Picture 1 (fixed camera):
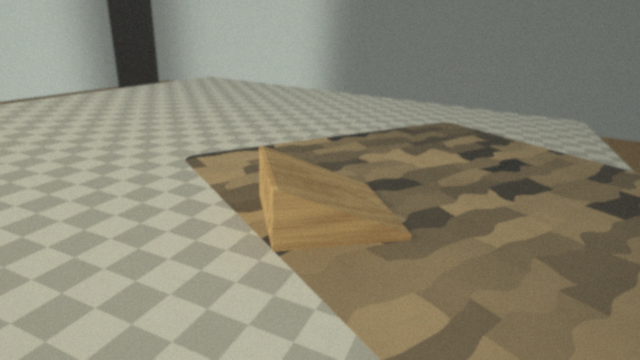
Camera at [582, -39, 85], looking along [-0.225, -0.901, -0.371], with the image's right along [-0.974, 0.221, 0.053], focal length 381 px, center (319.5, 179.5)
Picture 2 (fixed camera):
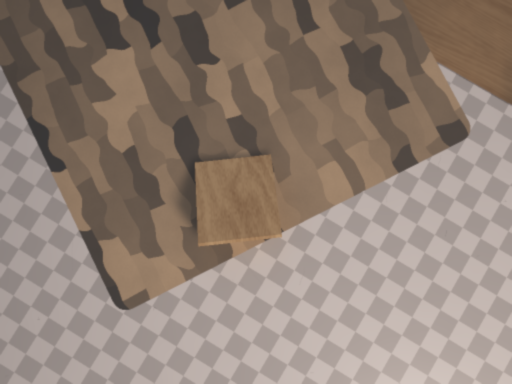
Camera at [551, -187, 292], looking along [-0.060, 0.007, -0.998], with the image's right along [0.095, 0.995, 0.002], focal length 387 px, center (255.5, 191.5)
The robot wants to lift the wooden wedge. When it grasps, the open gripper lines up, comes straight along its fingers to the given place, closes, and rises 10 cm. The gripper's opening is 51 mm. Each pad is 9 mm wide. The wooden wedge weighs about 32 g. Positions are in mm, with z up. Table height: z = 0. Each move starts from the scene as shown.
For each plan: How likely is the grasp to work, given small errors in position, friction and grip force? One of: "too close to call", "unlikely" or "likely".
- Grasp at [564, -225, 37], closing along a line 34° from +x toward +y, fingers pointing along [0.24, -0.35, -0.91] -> unlikely
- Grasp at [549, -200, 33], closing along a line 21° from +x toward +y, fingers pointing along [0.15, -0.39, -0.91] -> unlikely
